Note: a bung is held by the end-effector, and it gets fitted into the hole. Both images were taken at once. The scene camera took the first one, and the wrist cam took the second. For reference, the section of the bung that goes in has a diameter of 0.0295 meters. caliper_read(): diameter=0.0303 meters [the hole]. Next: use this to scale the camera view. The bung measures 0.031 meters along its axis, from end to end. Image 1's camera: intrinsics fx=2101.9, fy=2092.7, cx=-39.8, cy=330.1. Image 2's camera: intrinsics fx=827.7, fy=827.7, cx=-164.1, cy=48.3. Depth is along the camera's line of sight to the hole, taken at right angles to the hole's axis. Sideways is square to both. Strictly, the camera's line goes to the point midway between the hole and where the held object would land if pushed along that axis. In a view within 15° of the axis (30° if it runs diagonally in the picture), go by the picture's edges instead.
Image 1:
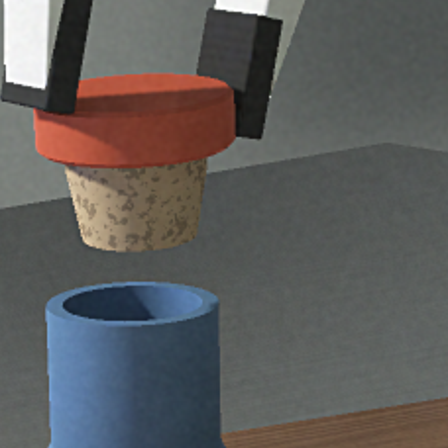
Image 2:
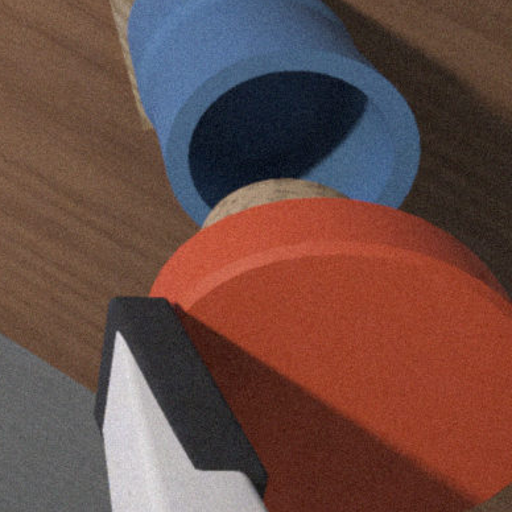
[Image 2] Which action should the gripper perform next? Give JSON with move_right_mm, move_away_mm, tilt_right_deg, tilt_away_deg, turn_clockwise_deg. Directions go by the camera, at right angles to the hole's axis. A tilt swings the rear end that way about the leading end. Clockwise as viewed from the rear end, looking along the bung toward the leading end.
{"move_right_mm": 6.2, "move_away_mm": -5.0, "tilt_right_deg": 3, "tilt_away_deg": 0, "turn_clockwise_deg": 0}

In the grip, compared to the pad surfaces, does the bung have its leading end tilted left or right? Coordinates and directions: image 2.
Right
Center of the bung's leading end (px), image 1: (139, 235)
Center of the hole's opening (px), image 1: (132, 302)
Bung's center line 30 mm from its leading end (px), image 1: (133, 96)
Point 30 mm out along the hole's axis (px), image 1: (128, 167)
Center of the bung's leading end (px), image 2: (285, 250)
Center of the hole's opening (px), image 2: (287, 157)
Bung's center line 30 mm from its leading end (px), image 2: (336, 395)
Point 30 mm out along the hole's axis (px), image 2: (345, 260)
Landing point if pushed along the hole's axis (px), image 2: (261, 195)
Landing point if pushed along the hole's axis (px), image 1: (141, 311)

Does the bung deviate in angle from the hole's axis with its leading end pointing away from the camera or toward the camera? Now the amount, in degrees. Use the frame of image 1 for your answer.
Away, 2 degrees

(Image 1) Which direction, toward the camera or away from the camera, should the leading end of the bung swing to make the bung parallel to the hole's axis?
Toward

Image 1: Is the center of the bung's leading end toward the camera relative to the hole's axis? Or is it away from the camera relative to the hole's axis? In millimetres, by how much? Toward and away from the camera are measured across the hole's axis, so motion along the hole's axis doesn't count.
Toward, 7.8 mm

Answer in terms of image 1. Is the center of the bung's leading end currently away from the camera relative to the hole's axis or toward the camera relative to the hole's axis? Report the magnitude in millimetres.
Toward, 7.8 mm
